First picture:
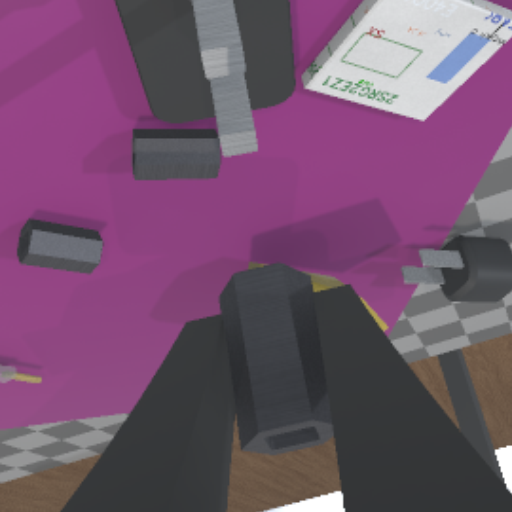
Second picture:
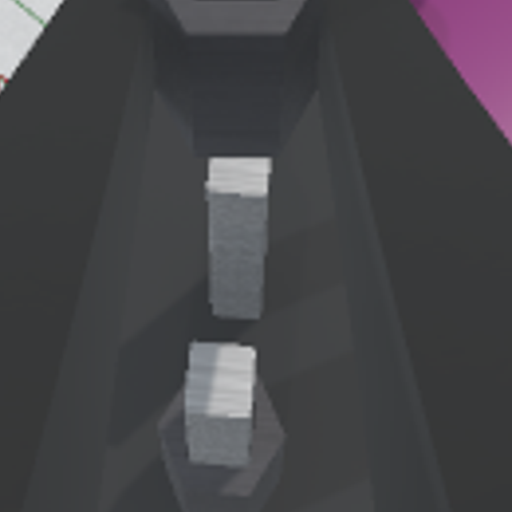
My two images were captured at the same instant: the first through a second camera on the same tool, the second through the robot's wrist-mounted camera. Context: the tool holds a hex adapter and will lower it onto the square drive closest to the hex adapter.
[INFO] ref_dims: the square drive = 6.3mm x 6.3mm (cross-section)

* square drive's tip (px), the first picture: [239, 143]
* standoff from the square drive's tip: 0.0306 m
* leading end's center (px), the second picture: [236, 91]
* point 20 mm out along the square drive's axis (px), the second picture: [240, 81]
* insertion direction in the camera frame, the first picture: [-0.17, -0.81, 0.57]
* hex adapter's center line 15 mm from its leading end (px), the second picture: [236, 7]
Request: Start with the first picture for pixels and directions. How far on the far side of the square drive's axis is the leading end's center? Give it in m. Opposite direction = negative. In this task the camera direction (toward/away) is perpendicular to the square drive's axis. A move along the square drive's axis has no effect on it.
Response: -0.0059
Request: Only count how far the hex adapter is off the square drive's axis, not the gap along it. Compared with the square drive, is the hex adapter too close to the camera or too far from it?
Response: Too close
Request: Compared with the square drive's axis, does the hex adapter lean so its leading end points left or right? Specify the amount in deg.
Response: 0°
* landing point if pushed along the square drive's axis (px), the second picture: [235, 219]
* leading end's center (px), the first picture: [264, 284]
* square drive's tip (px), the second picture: [239, 164]
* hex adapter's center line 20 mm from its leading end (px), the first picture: [289, 419]
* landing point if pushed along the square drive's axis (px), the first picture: [234, 123]
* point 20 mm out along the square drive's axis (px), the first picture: [257, 241]
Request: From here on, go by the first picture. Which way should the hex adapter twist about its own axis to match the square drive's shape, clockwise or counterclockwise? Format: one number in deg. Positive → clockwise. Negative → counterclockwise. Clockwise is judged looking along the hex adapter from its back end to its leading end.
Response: 5
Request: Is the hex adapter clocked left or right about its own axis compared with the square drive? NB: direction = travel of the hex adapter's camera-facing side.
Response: left
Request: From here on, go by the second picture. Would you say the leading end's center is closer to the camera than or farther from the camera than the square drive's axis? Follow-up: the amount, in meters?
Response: closer, 0.0059 m
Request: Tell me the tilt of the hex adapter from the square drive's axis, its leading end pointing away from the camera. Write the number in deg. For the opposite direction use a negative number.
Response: 0
